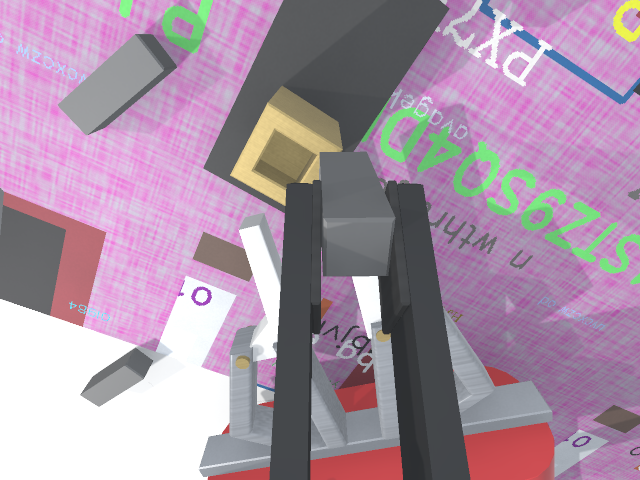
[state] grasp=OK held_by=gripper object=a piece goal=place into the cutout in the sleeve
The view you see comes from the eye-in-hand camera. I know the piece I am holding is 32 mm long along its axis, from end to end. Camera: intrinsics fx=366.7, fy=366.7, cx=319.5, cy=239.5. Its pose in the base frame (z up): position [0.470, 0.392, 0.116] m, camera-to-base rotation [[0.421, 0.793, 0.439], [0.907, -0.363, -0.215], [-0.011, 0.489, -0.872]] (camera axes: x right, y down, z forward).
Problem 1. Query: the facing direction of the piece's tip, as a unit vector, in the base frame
[-0.03, -0.02, -1.00]

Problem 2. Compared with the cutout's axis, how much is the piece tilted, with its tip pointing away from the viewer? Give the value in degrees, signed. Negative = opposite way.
-1

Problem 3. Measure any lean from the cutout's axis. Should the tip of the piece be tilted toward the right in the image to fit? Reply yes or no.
yes

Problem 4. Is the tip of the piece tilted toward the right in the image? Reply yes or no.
no

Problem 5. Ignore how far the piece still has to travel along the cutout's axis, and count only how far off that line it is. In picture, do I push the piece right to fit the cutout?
No

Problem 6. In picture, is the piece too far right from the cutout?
Yes

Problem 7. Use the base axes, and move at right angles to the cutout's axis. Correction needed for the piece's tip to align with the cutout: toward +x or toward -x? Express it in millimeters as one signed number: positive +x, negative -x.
-6.8

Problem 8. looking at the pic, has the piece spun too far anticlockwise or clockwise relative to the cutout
anticlockwise

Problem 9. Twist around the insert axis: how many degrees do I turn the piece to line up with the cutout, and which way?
32°, clockwise

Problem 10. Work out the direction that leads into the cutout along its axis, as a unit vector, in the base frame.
[0.00, 0.00, -1.00]

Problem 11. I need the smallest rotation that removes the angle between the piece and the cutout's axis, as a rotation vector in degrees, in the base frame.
[1, -2, 0]
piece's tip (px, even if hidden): [342, 173]
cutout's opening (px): [285, 163]
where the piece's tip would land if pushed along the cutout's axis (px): [341, 170]
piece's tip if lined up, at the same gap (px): [284, 166]
